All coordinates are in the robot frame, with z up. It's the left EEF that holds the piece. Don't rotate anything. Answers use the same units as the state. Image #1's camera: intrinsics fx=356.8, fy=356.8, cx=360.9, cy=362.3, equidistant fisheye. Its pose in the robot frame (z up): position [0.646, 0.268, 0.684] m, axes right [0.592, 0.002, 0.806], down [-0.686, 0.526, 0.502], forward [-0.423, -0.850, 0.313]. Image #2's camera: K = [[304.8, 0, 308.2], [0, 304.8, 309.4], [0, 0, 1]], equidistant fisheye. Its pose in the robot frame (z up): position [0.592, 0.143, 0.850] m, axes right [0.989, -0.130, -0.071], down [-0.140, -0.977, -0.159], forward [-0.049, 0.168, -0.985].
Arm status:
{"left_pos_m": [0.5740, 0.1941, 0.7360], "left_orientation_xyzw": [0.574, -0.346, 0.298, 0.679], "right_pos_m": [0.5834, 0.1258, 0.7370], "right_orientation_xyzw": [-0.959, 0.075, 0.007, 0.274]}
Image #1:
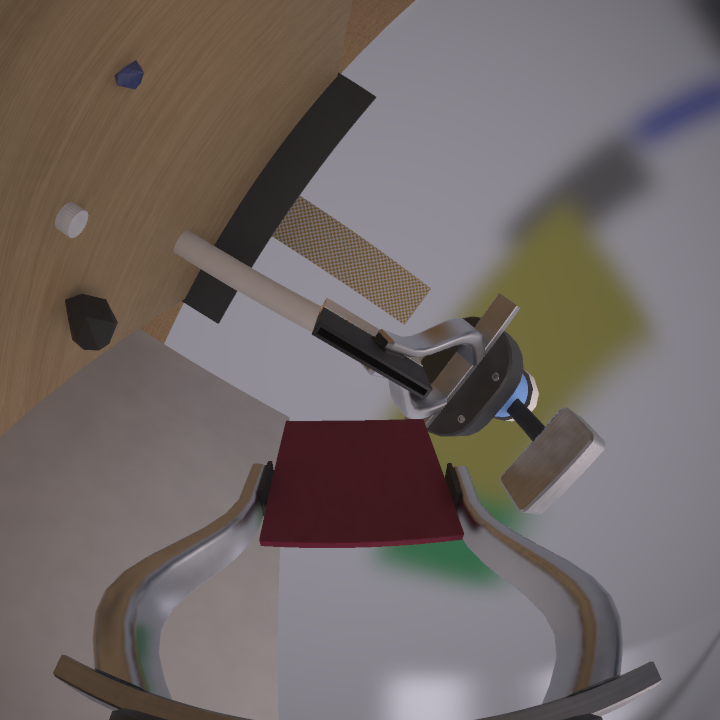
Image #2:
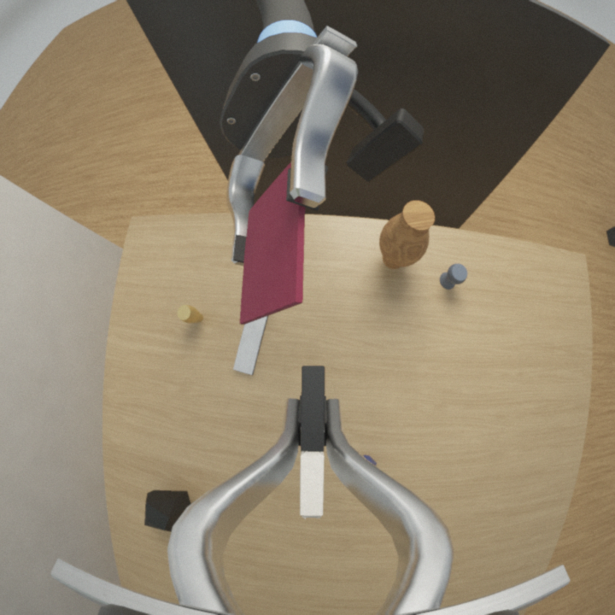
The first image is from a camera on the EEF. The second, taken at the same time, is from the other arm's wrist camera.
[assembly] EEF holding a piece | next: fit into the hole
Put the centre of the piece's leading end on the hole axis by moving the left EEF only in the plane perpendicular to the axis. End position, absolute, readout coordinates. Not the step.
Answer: [0.5924, 0.1914, 0.7332]
